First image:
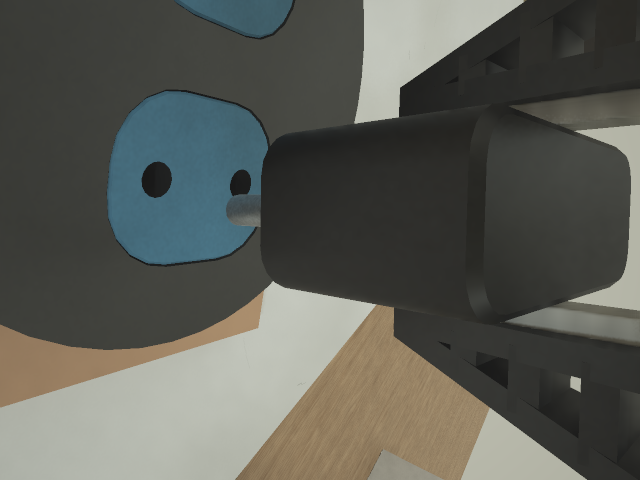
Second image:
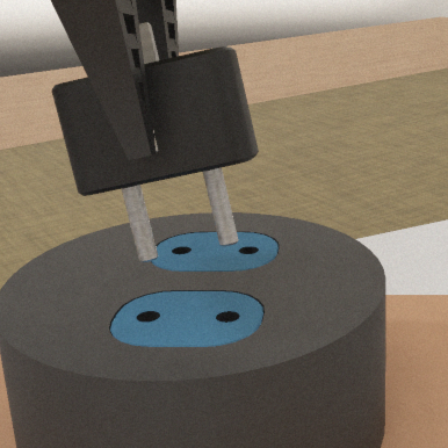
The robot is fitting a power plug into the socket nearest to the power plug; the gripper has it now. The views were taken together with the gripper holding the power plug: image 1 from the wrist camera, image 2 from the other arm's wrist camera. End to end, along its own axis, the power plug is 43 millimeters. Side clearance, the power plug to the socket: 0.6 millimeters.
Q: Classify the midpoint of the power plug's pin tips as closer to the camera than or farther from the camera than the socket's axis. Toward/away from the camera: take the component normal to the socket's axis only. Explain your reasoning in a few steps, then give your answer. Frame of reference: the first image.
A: The first image: tip at (286, 211), socket at (202, 182)
The second image: tip at (189, 252), socket at (187, 316)
Let g be the gap along the axis, d the offset away from the first image's camera, and s the offset downward in the first image
s ≈ 1.3 mm
In the first image it looks 13.4 mm out along the axis: 0.69 g + 0.72 d - 0.01 s = 13.4
In the second image it looks 14.3 mm out along the axis: 0.89 g - 0.16 d - 0.42 s = 14.3
Solving: g = 17.1 mm, d = 2.3 mm
So: farther

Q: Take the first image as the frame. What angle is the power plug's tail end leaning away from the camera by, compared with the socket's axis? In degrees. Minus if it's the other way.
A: -13

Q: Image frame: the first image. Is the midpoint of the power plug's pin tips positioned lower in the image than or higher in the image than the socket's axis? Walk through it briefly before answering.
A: Tip at (286, 211), socket at (202, 182)
Gap along the axis ≈ 17.1 mm
Pushed straight in, it lands at (209, 191)
Its miss has a component of 7.6 px down in the image
Scale that way ≈ 5.79 px/mm
Offset = 7.6 / 5.79 = 1.3 mm
So: lower

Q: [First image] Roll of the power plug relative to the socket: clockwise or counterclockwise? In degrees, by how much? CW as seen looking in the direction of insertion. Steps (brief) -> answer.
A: Across its tip, its midline runs from (286, 224) to (286, 197)
Matched to the socket, that would run from (286, 224) to (286, 197)
So it's rolled about 0°
So: 0°

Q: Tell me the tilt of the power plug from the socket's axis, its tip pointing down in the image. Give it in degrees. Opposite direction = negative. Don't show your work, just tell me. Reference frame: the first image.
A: 9

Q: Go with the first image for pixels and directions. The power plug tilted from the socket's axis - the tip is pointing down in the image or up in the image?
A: down

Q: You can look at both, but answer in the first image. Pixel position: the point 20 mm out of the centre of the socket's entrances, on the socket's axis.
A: (295, 204)

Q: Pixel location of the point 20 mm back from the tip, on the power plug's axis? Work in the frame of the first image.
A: (389, 213)

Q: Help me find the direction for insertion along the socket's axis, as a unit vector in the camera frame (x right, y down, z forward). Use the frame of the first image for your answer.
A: [-0.82, -0.22, 0.53]

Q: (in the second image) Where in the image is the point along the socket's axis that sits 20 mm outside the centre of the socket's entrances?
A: (181, 237)

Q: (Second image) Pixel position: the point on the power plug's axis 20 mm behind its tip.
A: (168, 166)

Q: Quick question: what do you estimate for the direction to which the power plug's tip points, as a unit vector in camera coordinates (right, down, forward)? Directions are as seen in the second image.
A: [0.21, 0.97, 0.15]

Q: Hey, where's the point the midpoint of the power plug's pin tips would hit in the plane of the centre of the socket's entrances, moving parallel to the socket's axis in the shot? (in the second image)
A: (194, 319)
